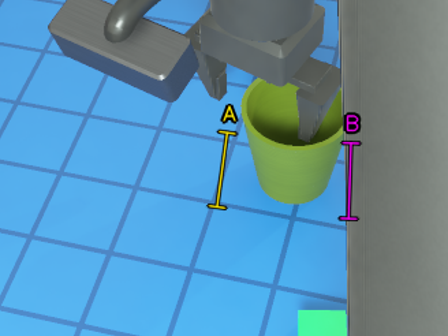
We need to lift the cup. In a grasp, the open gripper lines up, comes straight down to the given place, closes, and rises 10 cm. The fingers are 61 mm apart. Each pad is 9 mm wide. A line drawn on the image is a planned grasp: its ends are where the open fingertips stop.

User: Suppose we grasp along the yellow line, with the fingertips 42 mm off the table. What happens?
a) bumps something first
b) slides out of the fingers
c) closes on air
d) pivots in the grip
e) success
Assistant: a
